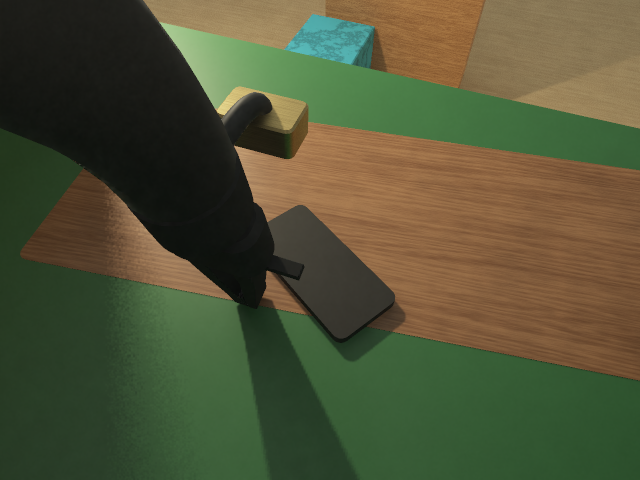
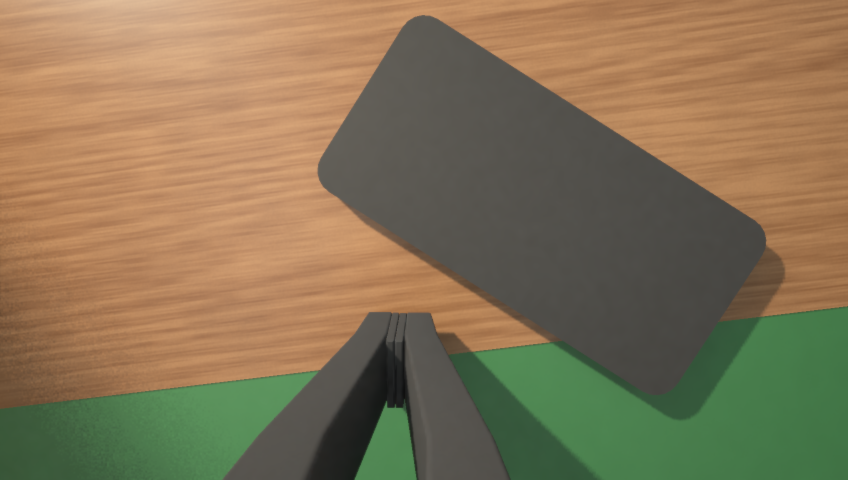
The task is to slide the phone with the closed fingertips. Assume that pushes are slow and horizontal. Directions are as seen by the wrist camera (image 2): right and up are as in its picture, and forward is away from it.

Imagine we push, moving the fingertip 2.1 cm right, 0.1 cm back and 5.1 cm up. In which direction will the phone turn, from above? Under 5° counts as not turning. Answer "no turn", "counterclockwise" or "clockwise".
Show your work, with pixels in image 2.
The push goes from [399, 342] to [461, 195].
In image 2, it goes mostly up.
The center of mass is at [537, 206].
The push's line passes left of the center of mass.
Pushing up, left of the center of mass, turns it clockwise.
Answer: clockwise

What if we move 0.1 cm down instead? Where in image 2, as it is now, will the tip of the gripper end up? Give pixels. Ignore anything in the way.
[399, 344]
